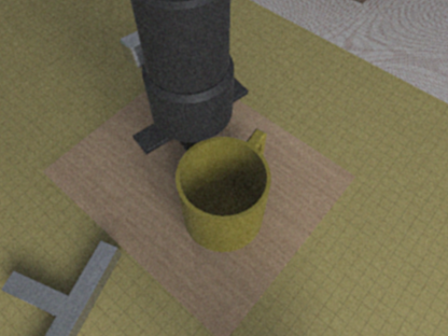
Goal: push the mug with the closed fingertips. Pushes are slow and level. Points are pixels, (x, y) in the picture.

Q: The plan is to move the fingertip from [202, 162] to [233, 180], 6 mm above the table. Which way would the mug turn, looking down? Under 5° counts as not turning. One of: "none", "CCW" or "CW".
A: CW
